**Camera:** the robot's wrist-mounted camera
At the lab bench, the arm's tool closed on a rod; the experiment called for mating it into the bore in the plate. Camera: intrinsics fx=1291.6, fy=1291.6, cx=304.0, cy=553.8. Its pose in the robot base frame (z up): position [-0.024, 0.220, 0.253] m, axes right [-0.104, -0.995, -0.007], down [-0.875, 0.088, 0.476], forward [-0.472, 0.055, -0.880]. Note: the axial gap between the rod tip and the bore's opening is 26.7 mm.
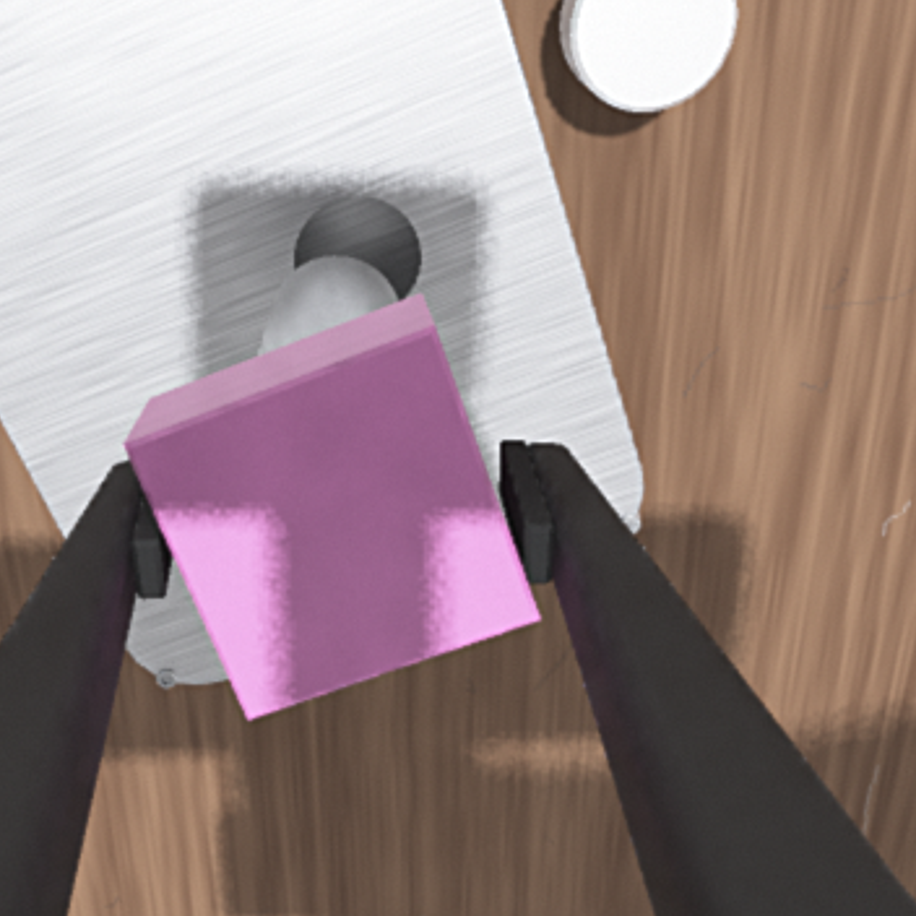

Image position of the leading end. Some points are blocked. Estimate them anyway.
(335, 322)

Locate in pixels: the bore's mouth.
(357, 260)

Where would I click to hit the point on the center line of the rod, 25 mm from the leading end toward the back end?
(335, 353)

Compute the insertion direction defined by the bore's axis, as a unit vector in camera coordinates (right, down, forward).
[0.01, -0.48, 0.88]

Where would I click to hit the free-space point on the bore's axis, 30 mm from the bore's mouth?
(363, 312)

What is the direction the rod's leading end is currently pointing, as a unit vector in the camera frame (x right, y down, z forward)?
[0.02, -0.35, 0.94]

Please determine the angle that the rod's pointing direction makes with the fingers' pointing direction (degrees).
10

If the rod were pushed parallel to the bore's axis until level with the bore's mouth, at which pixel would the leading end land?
(333, 275)

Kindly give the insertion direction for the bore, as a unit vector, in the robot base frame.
[0.00, 0.00, -1.00]

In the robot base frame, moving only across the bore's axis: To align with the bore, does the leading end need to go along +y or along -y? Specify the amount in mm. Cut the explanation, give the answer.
4.5 mm -y

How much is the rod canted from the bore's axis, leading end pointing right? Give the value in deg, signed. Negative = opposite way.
0

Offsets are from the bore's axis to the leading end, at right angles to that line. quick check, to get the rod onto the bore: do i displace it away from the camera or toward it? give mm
toward the camera, 2.4 mm

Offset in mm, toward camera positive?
-2.4 mm

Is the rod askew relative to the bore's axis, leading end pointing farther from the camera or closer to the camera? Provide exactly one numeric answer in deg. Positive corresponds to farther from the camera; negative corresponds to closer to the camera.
8

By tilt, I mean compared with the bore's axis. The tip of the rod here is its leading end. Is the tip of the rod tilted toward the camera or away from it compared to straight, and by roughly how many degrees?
Away from the camera, 8°
